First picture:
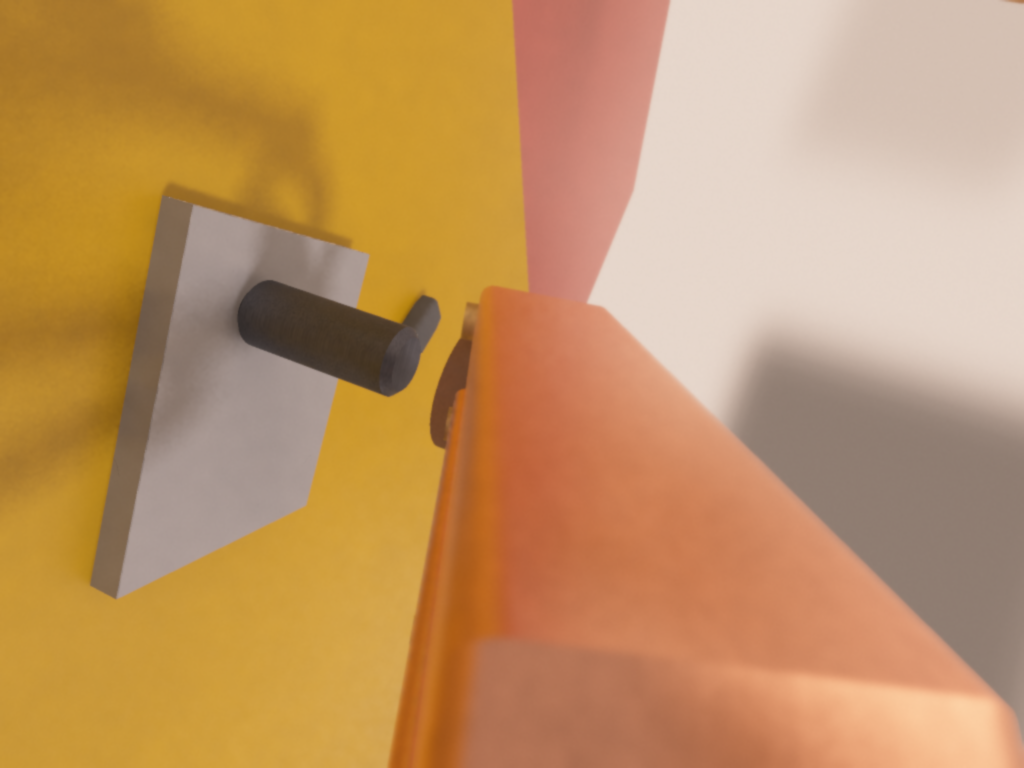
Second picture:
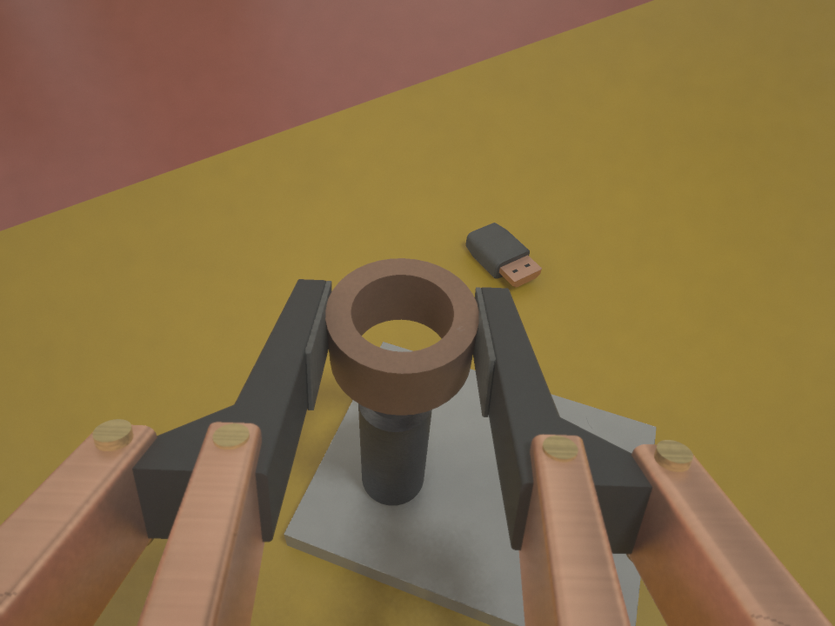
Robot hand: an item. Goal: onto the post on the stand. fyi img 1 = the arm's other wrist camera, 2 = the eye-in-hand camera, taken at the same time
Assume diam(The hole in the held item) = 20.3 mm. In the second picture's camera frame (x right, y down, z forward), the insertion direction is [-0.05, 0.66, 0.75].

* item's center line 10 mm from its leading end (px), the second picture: [402, 325]
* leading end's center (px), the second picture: [400, 355]
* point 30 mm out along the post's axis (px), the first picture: [524, 406]
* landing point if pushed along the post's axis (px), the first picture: [408, 366]
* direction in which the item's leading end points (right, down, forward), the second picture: [-0.05, 0.66, 0.75]
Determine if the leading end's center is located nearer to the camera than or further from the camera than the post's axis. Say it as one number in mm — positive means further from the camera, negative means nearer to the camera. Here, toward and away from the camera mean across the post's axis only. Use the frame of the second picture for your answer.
0.8
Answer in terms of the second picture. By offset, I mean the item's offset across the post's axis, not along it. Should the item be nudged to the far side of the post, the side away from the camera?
No
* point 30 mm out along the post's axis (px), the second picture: [398, 307]
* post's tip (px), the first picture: [407, 364]
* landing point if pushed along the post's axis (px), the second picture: [399, 391]
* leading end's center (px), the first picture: [460, 385]
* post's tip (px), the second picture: [395, 394]
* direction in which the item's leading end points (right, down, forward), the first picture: [-0.92, -0.32, 0.21]
